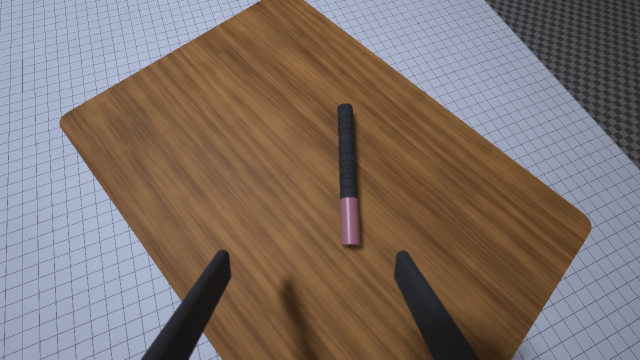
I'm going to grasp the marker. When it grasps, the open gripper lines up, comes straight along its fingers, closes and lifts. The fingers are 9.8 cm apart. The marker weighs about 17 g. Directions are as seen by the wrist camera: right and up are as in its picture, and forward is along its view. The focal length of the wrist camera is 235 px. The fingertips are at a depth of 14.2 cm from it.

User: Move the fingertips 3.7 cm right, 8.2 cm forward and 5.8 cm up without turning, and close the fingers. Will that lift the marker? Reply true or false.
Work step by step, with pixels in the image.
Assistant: Open fingertips: [303, 171] and [406, 172]
Their height above the table: 0.9 cm
Way in: clear.
The fingers overlap it by 1.6 cm from their tips.
Width at the pads: 1.6 cm
Once gripped, the pads press on it about 5° from head-on.
Weight: about 17 g
Center of mass: [347, 169]
The pads can hold that.
Answer: true

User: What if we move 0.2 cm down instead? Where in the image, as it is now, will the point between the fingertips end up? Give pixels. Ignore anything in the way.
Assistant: [313, 267]

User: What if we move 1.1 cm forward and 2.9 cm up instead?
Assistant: [313, 214]

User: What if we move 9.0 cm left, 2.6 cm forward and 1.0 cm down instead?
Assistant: [189, 264]

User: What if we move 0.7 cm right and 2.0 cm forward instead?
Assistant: [324, 253]
